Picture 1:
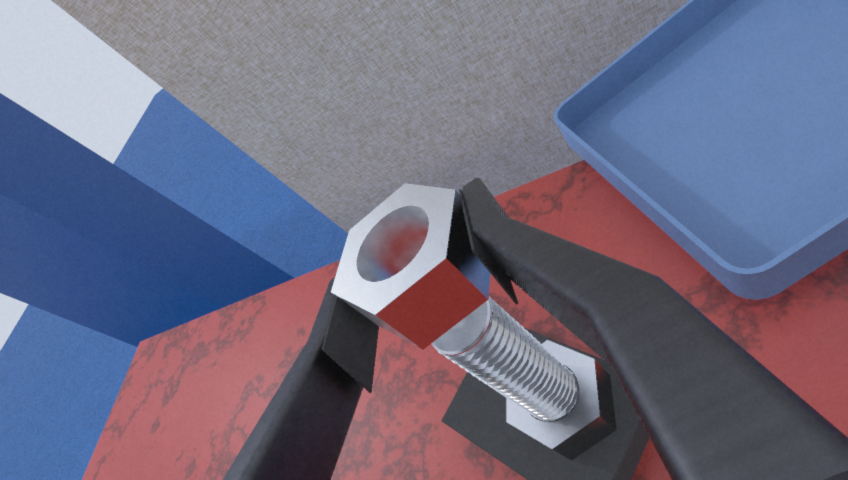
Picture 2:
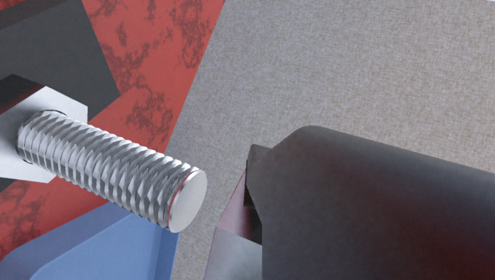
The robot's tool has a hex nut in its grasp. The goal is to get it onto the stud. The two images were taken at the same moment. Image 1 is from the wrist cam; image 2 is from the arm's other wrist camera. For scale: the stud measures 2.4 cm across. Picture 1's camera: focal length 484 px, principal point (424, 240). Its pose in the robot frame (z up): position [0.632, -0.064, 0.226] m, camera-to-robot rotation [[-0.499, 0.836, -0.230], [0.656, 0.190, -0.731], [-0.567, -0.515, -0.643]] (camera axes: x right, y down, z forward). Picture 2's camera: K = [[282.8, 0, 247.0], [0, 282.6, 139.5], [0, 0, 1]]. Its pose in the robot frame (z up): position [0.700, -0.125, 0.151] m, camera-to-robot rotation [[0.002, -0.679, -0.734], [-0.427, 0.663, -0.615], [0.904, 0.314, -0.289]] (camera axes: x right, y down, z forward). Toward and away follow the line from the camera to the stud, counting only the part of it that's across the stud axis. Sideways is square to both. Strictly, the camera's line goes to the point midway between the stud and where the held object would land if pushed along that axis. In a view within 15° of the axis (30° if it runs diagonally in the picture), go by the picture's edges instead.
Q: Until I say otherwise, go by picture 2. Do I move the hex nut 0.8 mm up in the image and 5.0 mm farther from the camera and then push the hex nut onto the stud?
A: Not yet. That move goes the wrong way. Swing the hex nut's back end 3° closer to the camera, pivoting on its leading end. Move the hex nut 0.8 mm up in the image and 5.0 mm closer to the camera. Then slide it straight on.
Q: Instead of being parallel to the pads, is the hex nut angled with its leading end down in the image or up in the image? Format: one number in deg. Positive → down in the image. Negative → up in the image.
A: 0
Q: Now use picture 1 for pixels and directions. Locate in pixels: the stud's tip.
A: (456, 318)
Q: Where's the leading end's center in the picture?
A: (434, 280)
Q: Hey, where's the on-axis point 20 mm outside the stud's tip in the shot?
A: (419, 289)
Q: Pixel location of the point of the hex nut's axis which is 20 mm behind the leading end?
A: (392, 243)
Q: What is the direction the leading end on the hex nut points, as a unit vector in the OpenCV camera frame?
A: [0.58, 0.56, 0.59]
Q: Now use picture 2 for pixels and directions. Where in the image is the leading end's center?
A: (232, 222)
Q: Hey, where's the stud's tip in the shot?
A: (190, 201)
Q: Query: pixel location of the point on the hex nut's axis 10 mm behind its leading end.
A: (259, 233)
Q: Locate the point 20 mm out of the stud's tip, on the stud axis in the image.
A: (242, 224)
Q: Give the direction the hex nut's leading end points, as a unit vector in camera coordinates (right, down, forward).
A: [-0.92, -0.31, 0.23]
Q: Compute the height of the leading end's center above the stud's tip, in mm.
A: 15.4 mm
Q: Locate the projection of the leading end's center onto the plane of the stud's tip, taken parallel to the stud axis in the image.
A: (194, 205)
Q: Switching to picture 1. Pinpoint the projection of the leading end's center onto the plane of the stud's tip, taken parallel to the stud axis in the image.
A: (461, 303)
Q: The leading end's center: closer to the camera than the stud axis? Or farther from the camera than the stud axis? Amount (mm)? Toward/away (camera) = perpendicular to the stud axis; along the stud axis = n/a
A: farther, 2.3 mm
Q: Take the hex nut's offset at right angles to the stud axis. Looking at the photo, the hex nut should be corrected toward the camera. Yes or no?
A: Yes
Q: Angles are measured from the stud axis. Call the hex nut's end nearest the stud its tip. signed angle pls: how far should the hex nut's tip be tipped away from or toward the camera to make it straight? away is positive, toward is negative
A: +3°
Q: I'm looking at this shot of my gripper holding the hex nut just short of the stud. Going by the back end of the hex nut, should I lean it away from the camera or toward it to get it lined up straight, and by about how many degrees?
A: Toward the camera, 3°
